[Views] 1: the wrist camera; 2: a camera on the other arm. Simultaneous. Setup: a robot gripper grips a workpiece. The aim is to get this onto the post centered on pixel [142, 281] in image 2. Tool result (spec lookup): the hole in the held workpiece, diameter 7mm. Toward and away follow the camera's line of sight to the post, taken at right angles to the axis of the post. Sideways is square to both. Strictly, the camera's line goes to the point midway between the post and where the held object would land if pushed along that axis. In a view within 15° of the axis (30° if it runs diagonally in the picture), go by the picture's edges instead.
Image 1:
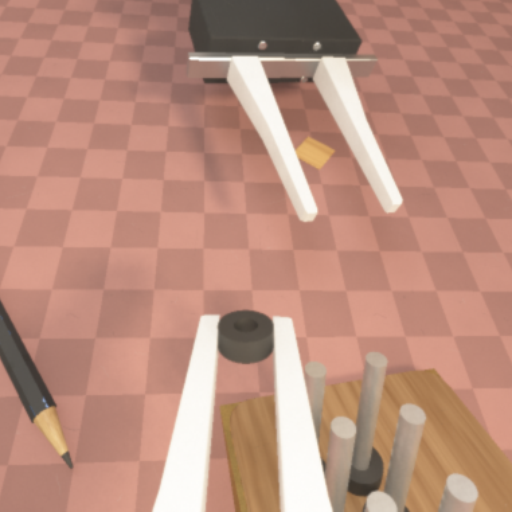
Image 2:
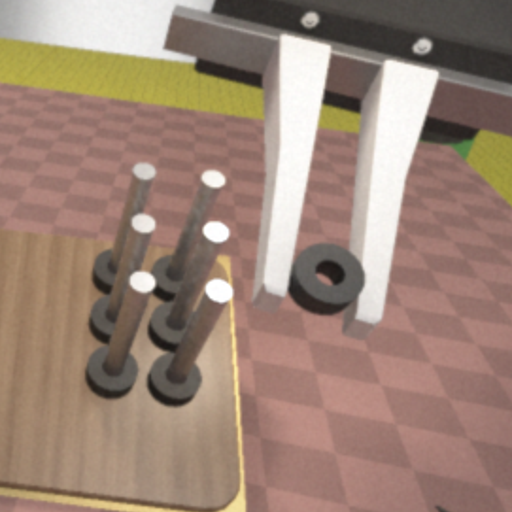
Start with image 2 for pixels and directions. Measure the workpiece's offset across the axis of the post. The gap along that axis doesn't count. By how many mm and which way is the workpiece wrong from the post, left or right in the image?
38.9 mm right
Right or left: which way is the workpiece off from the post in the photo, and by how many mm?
Right, 38.9 mm
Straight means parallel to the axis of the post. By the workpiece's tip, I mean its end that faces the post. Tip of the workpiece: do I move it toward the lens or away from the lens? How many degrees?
Toward the lens, 7°
